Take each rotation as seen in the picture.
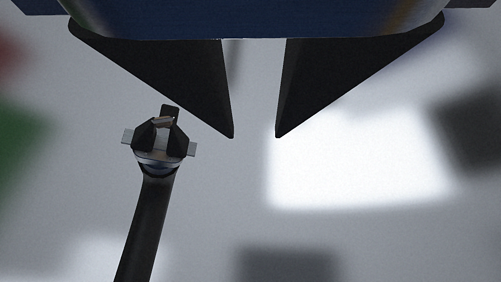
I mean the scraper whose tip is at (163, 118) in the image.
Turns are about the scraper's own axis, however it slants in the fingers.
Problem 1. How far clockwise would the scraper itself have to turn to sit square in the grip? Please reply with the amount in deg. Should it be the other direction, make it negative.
23
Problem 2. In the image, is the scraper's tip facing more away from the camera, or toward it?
Toward
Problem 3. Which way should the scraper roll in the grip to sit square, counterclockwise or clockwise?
Clockwise
